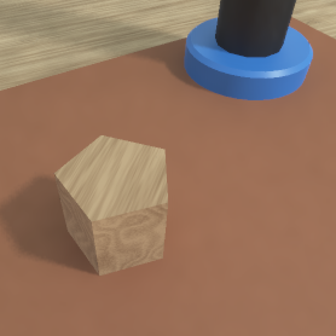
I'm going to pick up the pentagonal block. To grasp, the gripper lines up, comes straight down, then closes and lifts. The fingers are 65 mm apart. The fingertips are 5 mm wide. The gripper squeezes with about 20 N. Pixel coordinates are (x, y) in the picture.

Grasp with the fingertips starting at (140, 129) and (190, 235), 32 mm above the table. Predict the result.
A finger catches its edge, and pushes it aside.
